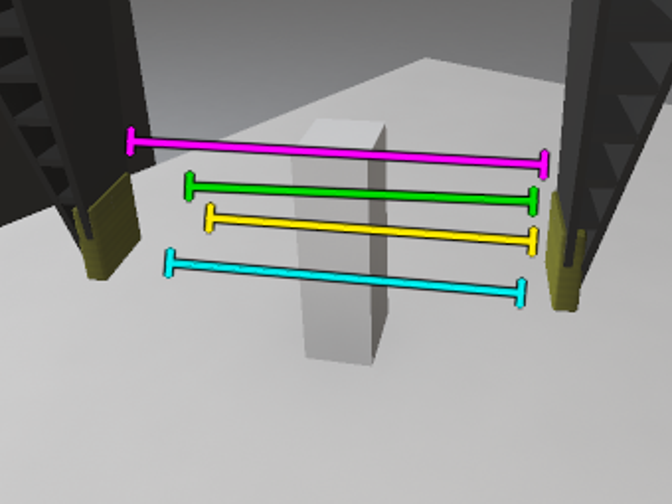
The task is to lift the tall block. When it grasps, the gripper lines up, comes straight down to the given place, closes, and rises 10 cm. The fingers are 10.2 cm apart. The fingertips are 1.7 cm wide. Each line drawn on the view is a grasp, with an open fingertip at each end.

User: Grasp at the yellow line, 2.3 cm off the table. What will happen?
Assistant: It's held firmly, and lifts cleanly.
